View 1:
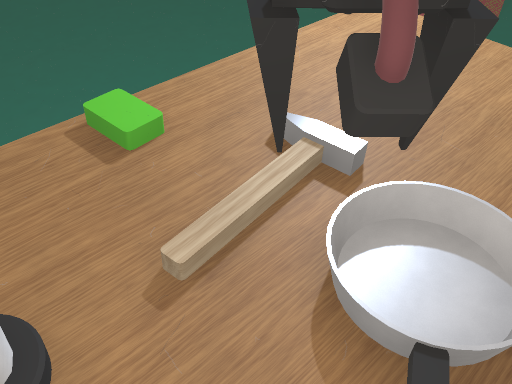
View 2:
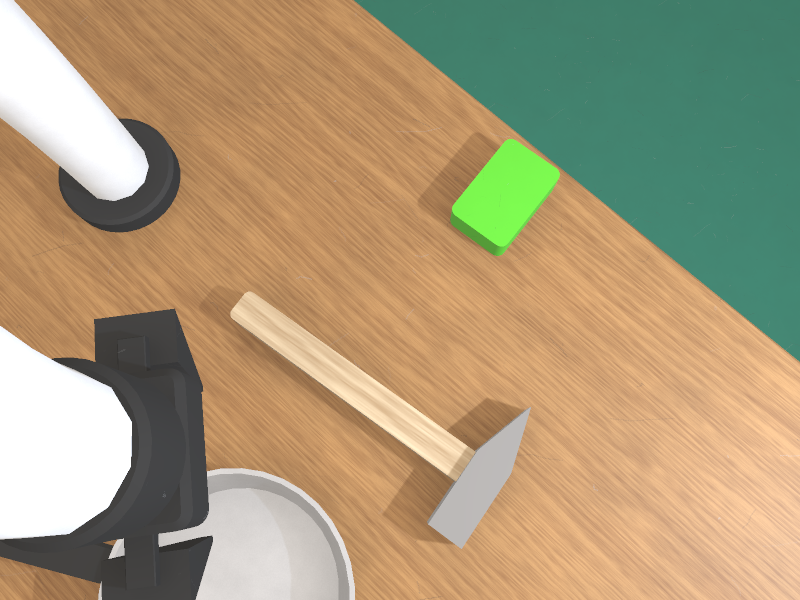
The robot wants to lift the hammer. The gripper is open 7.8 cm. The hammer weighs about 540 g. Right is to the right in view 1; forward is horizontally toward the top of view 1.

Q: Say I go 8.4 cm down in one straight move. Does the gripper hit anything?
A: No.
